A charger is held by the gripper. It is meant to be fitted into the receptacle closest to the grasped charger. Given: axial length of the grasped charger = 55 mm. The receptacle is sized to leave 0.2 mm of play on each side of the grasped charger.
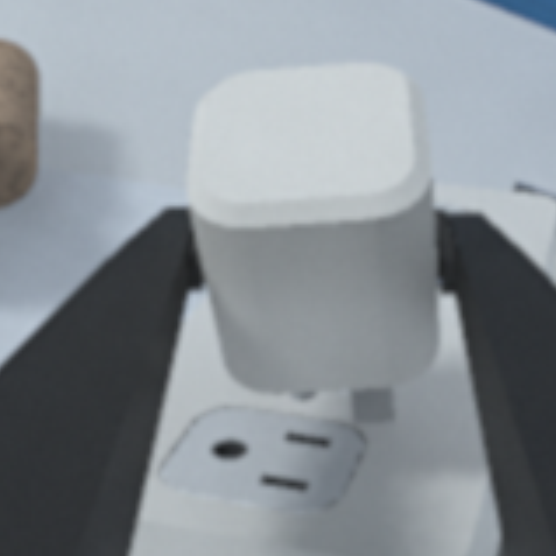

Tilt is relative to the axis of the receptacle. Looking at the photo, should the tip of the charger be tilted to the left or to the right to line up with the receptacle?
To the left.
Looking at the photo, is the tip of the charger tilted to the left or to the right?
To the right.
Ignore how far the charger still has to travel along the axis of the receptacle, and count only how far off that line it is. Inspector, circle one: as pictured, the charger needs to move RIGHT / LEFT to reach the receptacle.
Left
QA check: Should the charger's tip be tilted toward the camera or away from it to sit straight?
The tip should be tilted 24° toward the camera.
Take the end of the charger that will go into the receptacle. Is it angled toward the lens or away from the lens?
Away from the lens
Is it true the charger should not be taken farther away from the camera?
Yes
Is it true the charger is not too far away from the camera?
No
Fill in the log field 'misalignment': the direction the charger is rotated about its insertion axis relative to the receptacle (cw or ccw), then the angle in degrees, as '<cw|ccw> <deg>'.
ccw 15
